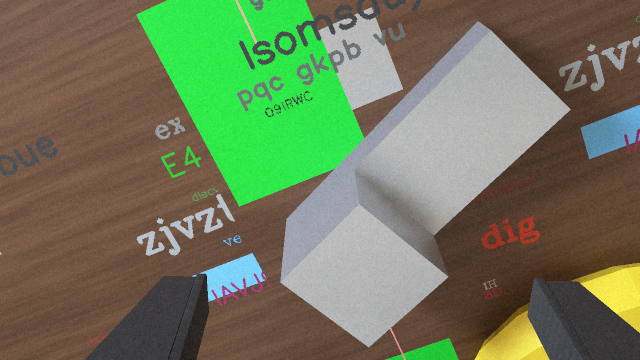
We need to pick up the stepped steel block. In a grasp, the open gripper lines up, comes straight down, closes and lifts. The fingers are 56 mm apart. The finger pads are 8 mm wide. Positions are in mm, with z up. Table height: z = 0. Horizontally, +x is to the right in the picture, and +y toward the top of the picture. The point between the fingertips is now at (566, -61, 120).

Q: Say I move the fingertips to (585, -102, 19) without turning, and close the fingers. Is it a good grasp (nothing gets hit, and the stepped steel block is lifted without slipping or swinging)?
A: No.

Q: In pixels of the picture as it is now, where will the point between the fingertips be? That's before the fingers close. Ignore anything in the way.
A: (396, 227)
